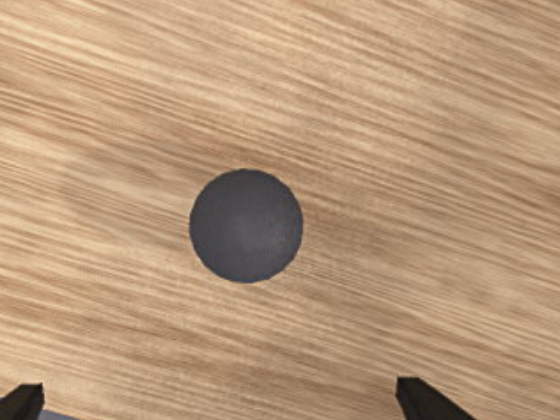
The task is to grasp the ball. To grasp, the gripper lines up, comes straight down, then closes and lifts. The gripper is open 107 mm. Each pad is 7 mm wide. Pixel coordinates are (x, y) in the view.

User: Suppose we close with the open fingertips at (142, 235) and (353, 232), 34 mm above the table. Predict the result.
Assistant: It's held firmly, and lifts cleanly.
